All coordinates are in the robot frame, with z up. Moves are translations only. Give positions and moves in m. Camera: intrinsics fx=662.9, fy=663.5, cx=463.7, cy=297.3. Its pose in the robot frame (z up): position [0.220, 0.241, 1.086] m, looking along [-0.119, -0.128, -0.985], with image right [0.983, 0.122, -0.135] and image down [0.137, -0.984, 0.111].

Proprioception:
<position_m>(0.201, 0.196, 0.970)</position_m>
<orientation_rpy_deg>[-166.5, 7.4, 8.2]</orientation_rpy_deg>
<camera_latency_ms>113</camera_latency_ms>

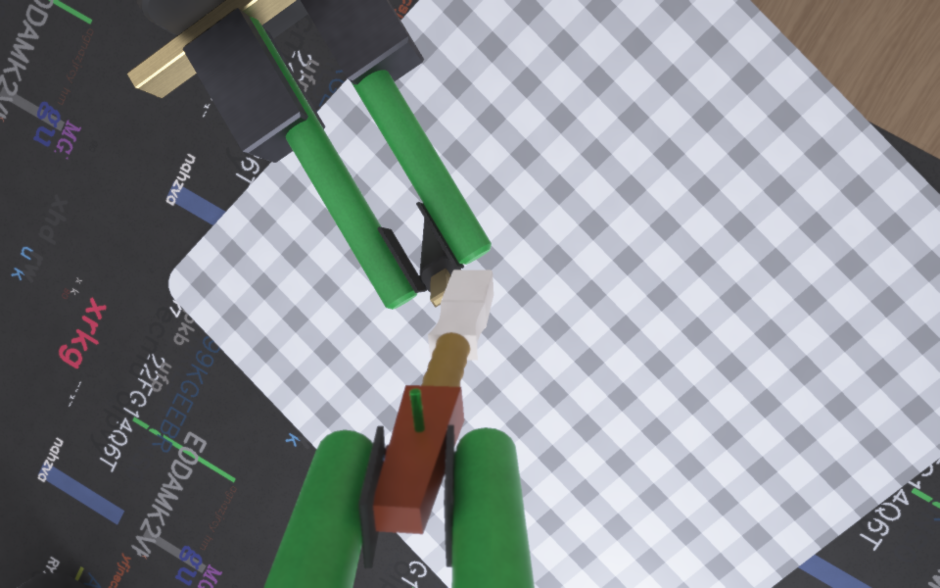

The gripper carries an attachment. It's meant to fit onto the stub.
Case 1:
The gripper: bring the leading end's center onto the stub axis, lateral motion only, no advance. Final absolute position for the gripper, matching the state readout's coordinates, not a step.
(0.193, 0.190, 0.970)

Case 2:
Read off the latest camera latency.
113 ms
